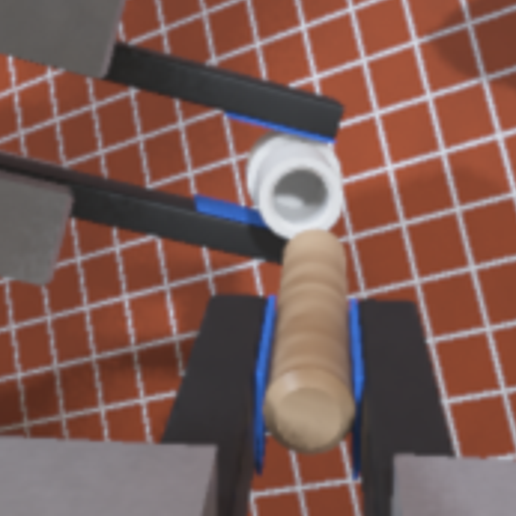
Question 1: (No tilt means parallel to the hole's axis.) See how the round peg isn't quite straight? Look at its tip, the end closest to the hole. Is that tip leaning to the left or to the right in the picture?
Right

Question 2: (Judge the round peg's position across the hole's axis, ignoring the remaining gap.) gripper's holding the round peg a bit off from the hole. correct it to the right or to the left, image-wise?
to the right

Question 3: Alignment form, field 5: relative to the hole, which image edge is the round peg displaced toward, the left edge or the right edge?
Left edge

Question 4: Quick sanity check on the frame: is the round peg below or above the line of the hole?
Above

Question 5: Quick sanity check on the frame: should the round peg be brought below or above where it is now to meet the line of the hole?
Below
